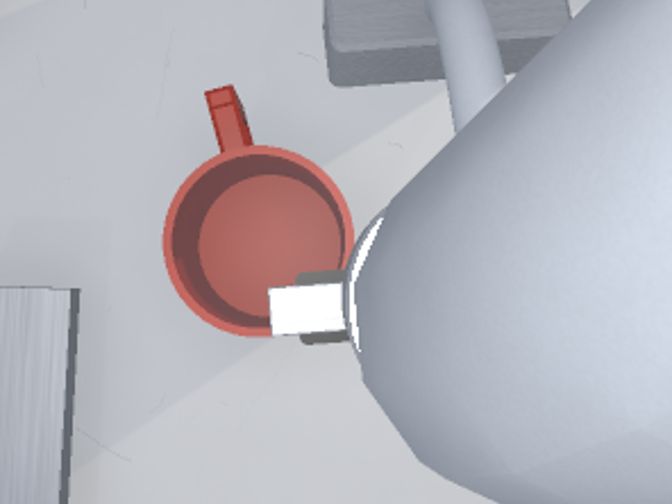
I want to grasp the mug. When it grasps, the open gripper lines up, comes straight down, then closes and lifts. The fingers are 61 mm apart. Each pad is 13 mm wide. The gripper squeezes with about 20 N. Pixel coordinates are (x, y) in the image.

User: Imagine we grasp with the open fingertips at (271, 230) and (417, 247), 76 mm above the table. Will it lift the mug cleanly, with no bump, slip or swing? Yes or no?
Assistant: Yes
